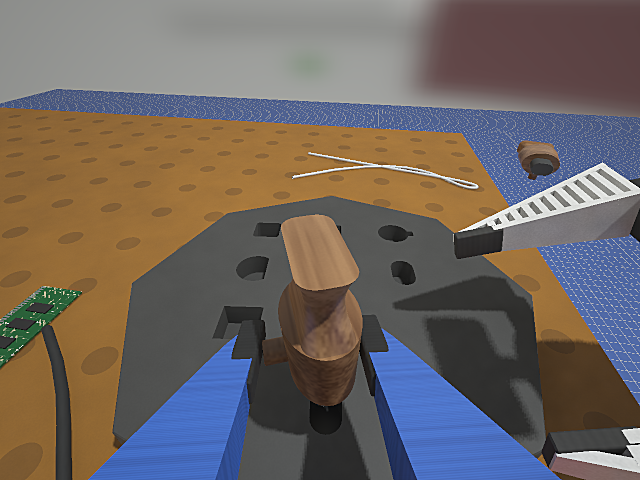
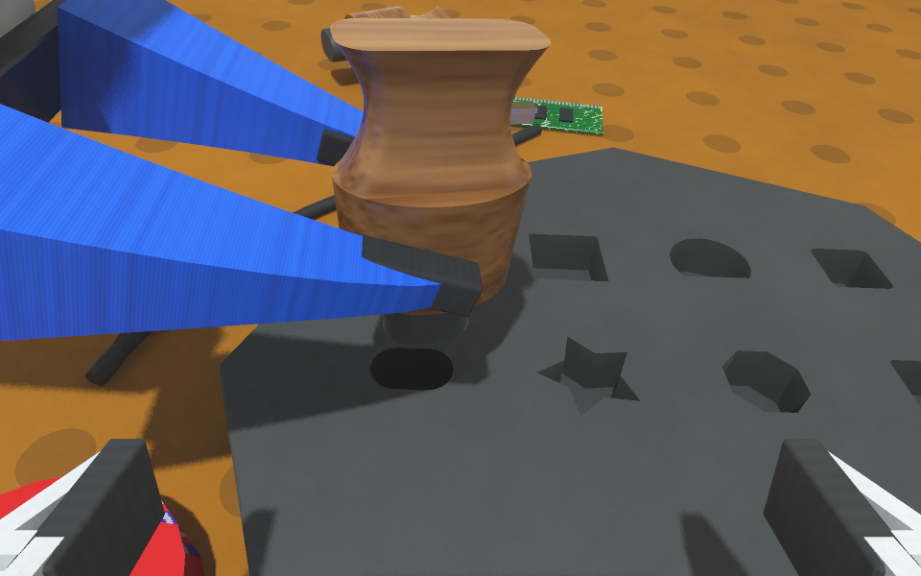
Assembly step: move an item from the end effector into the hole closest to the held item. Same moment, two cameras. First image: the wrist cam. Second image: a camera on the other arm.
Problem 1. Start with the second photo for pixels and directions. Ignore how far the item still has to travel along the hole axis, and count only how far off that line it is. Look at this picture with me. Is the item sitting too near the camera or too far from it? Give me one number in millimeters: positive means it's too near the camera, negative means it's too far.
-1.5 mm
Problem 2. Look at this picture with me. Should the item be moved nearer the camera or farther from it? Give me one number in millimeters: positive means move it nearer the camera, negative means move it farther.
+1.5 mm
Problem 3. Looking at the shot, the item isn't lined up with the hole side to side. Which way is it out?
Right
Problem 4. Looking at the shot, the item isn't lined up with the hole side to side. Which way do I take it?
Left
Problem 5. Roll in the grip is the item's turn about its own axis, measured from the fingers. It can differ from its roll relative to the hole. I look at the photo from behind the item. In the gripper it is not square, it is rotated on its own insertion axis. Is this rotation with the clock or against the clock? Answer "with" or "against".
against
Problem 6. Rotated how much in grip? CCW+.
+10°
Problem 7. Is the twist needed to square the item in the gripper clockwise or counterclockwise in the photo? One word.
clockwise
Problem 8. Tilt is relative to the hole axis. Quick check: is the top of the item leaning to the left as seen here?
No.
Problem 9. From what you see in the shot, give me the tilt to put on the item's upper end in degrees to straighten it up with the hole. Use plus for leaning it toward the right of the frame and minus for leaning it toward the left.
-2°
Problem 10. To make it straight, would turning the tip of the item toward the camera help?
No
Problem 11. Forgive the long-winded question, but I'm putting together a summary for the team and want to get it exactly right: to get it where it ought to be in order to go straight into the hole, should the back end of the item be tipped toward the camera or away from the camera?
Toward
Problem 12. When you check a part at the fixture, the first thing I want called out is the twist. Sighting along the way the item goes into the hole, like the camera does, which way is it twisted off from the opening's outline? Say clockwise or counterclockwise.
counterclockwise
